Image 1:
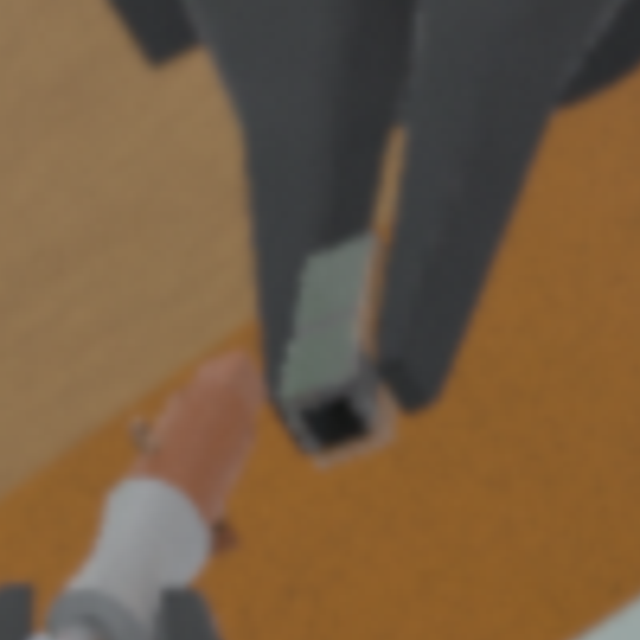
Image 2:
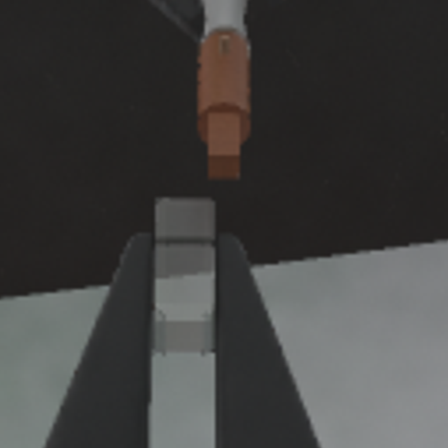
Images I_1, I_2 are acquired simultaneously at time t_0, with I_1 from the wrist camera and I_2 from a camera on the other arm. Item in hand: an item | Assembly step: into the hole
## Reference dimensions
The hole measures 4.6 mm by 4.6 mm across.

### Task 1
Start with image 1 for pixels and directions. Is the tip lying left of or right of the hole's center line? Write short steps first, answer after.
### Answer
Tip at [235, 376], hole at [334, 423]
Gap along the axis ≈ 0.5 mm
Pushed straight in, it lands at [236, 372]
Its miss has a component of 106.8 px left
Scale that way ≈ 12.24 px/mm
Offset = 106.8 / 12.24 = 8.7 mm
Final answer: left

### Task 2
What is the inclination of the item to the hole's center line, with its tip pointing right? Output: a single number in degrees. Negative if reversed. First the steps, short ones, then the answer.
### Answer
Tip at [235, 376]
30 mm back along its center line: [139, 564]
If it were straight, that would be at [178, 610]
The difference has a component of 47.3 px left
At about 13.94 px/mm, that's 47.3 / 13.94 = 3.4 mm
Its rear end leans asin(3.4 / 30) = 7° that way, so its tip points right
Final answer: 7

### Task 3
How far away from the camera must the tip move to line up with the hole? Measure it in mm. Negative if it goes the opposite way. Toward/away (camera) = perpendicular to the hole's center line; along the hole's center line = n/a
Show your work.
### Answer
Image 1: tip at [235, 376], hole at [334, 423]
Image 2: tip at [223, 167], hole at [184, 220]
Let g be the gap along the axis, d the offset away from image 1's camera, and s the offset to the right in image 1
s ≈ -8.7 mm
In image 1 it looks -2.4 mm out along the axis: 0.59 g + 0.81 d + 0.03 s = -2.4
In image 2 it looks 6.8 mm out along the axis: 0.55 g - 0.64 d - 0.53 s = 6.8
Solving: g = 0.5 mm, d = -3.0 mm
Final answer: 3.0

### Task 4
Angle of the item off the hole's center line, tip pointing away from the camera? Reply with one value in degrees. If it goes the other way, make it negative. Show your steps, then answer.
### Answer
If it were straight, the item would be seen about 35° from end-on
It's seen about 30° from end-on
Its rear end leans 35 - 30 = 5° toward the camera, so its tip points away from the camera
Final answer: 5
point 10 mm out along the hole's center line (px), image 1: [321, 496]
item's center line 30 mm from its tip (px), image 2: [224, 31]
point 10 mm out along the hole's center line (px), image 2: [184, 179]
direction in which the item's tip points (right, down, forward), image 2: [-0.04, 0.65, -0.76]
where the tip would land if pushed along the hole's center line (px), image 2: [223, 169]

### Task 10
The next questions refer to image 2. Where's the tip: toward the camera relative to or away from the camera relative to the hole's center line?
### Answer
toward

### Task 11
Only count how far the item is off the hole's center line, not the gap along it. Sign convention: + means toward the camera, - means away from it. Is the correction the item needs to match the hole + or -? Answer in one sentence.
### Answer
The correction is -.

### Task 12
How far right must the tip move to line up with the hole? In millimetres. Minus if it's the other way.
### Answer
-5.1
